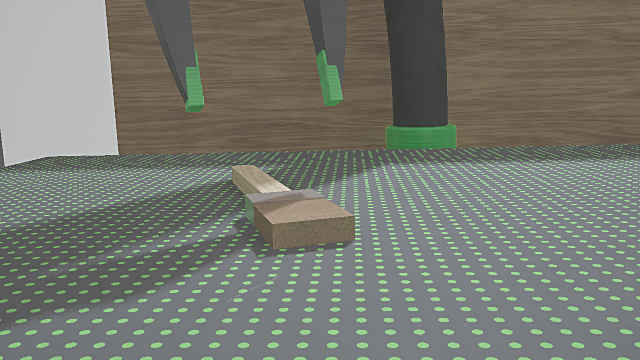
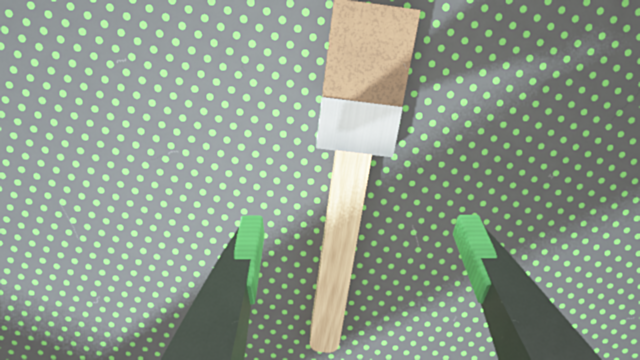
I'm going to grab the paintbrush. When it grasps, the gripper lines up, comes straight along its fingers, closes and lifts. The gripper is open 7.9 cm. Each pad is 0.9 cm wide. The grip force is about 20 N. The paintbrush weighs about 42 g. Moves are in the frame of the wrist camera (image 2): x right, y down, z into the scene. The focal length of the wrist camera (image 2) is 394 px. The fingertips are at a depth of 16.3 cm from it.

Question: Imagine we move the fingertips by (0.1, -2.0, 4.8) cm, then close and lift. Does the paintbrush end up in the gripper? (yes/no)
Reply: yes
